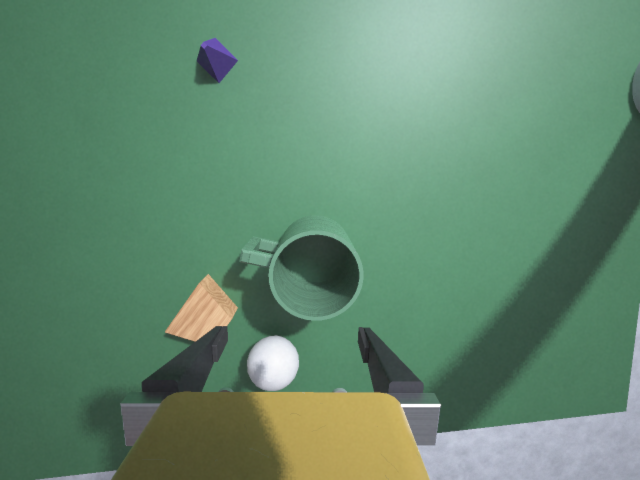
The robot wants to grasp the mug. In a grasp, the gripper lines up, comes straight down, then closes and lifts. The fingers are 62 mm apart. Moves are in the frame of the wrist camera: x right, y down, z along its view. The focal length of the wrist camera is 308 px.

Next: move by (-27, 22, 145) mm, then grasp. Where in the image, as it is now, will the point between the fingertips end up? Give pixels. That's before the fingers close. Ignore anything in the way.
(278, 310)

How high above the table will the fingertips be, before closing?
63 mm

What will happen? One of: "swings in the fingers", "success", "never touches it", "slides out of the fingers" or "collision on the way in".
collision on the way in
